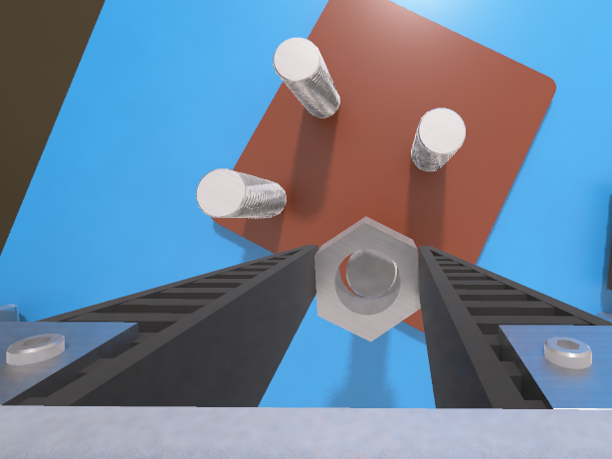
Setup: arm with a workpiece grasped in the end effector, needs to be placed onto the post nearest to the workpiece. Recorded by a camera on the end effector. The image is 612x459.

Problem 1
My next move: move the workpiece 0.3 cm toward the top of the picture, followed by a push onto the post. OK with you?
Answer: No. That move goes the wrong way. Swing the workpiece's back end 2.5° left and 6.9° toward the top of the picture, pivoting on its leading end. Shift the workpiece 0.3 cm toward the bottom of the picture. Then slide it straight on.
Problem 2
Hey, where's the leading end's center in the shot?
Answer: (368, 268)
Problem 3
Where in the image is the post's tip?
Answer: (371, 272)
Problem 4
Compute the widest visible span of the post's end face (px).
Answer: 49 px
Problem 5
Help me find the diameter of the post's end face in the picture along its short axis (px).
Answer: 47 px
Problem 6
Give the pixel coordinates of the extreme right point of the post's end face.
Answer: (395, 272)
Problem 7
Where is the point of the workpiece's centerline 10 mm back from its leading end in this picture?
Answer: (368, 276)
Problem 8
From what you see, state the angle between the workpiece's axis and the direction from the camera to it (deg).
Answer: 13.8°
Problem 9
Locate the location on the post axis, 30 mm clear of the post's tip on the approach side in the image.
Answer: (365, 285)
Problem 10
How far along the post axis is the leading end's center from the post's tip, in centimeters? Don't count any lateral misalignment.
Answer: Unclear from nearly end-on: roughly 0 to 1.5 cm. A side view would settle it.
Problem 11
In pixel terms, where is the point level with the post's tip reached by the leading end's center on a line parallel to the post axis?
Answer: (370, 264)
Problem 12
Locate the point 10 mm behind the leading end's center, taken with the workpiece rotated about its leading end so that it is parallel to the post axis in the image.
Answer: (367, 272)
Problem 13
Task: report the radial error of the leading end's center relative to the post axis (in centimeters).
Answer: 0.3 cm
